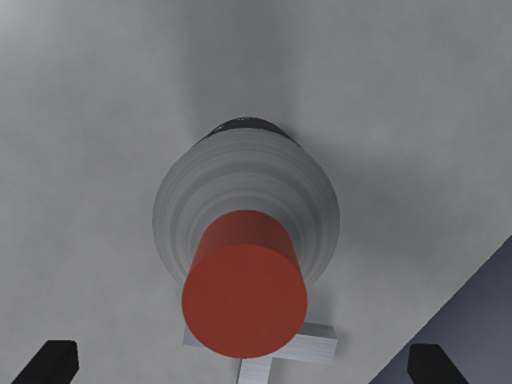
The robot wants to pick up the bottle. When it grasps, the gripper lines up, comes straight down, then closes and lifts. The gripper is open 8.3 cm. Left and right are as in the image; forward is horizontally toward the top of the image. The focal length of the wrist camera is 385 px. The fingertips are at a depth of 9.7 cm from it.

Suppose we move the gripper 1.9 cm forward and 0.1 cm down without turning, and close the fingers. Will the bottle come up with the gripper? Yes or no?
Yes
